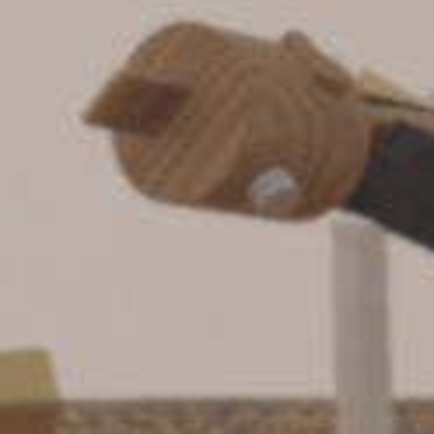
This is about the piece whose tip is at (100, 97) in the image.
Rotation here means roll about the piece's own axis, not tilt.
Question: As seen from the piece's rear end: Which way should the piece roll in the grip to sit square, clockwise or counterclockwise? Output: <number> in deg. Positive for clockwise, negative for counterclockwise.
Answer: 16
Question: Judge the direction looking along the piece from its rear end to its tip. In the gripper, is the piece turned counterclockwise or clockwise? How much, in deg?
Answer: 16° counterclockwise
